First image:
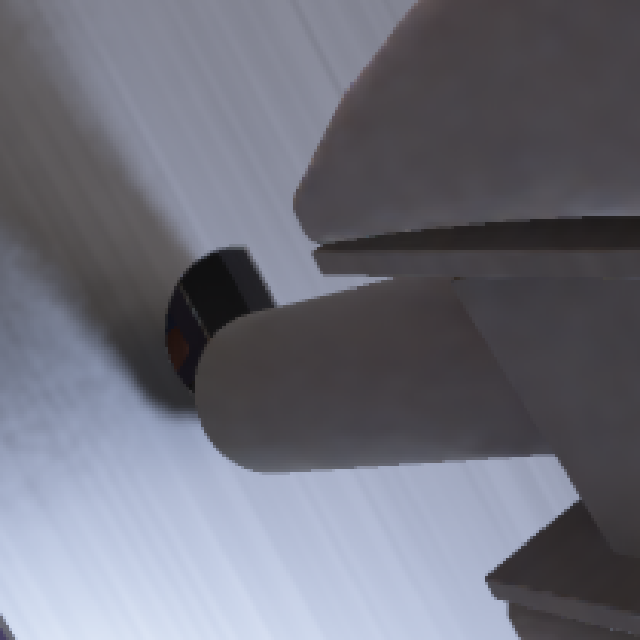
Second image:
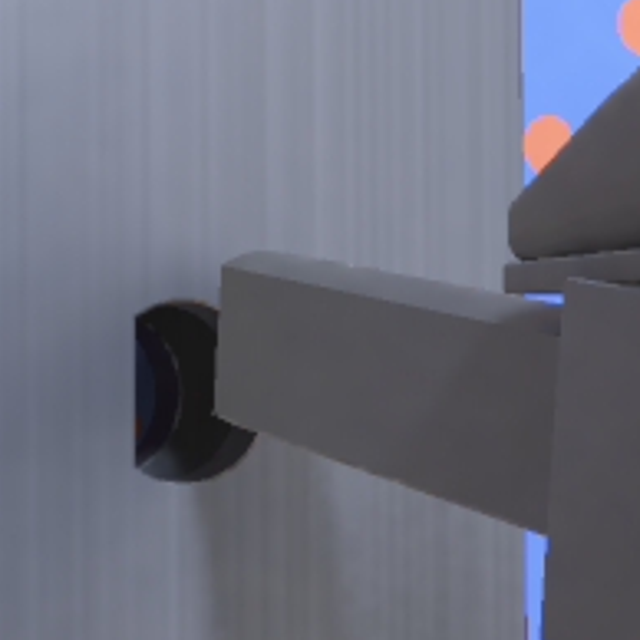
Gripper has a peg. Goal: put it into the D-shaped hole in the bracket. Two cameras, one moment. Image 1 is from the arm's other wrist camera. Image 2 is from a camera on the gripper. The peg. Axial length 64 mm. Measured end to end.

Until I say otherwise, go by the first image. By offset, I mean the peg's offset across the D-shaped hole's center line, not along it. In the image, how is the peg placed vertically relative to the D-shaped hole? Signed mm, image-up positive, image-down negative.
-4.2 mm
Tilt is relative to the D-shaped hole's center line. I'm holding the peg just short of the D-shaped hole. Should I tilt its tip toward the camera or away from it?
Toward the camera.
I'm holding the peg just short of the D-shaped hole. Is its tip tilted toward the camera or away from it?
Away from the camera.
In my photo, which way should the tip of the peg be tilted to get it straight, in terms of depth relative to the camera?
Toward the camera
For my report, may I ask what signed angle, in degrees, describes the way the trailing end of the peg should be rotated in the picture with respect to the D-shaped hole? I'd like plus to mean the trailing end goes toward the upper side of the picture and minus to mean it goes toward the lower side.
-7°
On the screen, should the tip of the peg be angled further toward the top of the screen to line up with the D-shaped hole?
Yes
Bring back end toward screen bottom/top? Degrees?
Toward screen bottom, 7°
